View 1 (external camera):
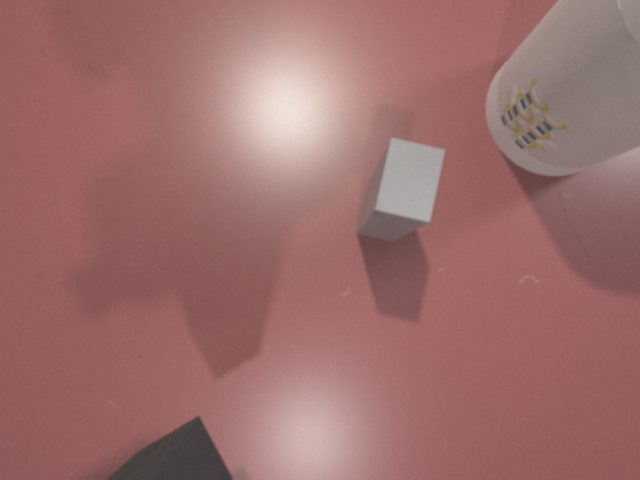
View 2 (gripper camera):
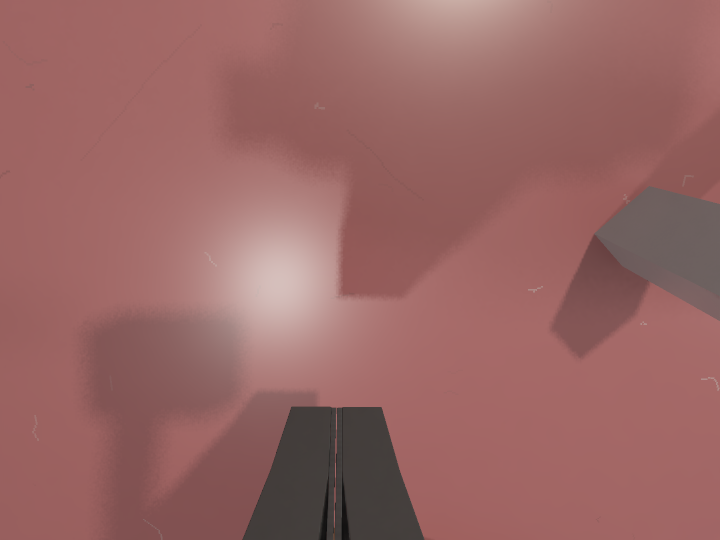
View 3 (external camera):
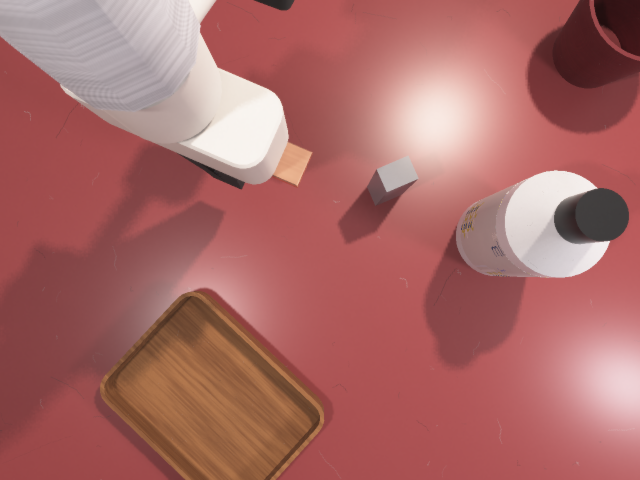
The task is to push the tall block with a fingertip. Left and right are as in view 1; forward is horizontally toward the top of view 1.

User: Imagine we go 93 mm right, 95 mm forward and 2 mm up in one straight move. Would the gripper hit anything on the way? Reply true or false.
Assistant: true
